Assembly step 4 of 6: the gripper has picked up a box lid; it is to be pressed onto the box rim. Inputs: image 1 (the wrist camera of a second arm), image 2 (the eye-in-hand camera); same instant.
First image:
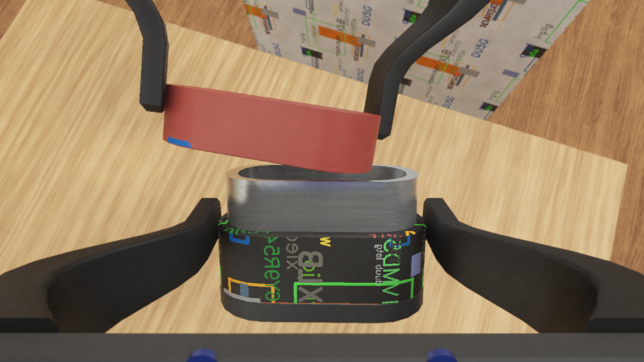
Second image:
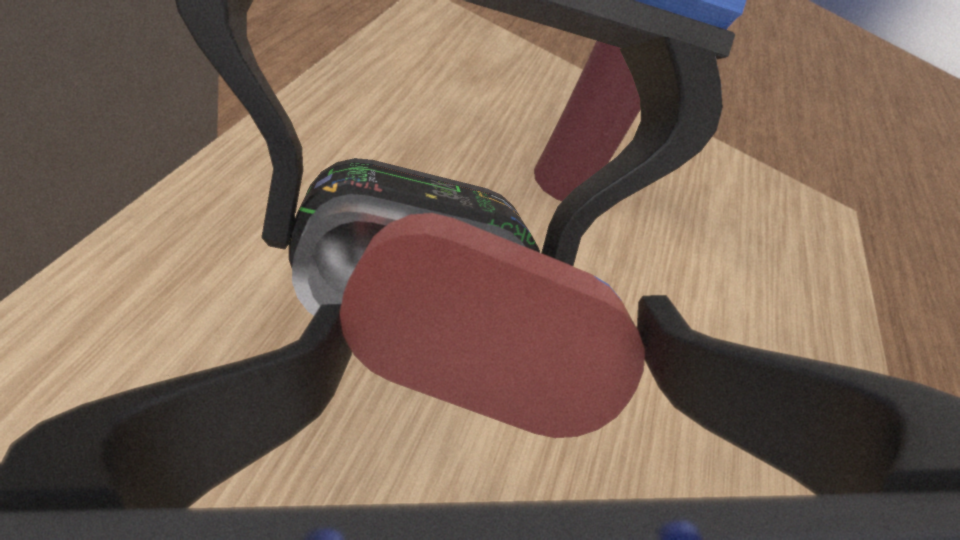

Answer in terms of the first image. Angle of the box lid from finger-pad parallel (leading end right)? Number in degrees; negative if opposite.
0
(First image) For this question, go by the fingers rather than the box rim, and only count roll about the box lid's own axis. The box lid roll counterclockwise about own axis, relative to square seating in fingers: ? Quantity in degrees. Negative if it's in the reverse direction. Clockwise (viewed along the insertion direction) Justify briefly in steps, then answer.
Across its leading end, its midline runs from (170, 135) to (371, 169)
Square in the fingers, that would run from (157, 141) to (363, 162)
So it's rolled about 25° clockwise
Answer: -25
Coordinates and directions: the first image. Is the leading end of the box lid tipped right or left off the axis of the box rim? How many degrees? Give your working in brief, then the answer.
Leading end at (268, 152)
10 mm back along its center line: (272, 119)
If it were straight, that would be at (267, 119)
The difference has a component of 4.9 px right
At about 3.37 px/mm, that's 4.9 / 3.37 = 1.5 mm
Its tail end leans asin(1.5 / 10) = 9° that way, so its leading end points left
Answer: left, 9 deg
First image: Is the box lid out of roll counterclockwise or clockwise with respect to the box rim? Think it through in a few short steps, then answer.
Across its leading end, its midline runs from (170, 135) to (371, 169)
Matched to the box rim, that would run from (165, 136) to (371, 167)
So it's rolled about 7° clockwise
Answer: clockwise
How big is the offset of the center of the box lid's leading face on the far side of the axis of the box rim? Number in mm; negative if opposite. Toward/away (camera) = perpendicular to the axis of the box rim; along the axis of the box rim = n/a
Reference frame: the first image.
1.2
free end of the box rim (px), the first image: (322, 171)
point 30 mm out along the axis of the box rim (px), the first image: (322, 70)
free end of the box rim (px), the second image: (422, 286)
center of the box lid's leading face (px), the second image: (493, 310)
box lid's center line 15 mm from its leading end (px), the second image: (494, 340)
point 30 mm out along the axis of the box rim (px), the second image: (429, 351)
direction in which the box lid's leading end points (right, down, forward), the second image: [0.01, -0.34, 0.94]
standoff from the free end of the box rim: 5.9 mm
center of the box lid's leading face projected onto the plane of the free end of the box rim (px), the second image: (489, 299)
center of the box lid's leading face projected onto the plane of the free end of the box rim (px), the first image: (269, 171)
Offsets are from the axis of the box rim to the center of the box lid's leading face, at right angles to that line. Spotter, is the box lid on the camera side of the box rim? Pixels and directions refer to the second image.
No
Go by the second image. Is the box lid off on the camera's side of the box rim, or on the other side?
the other side
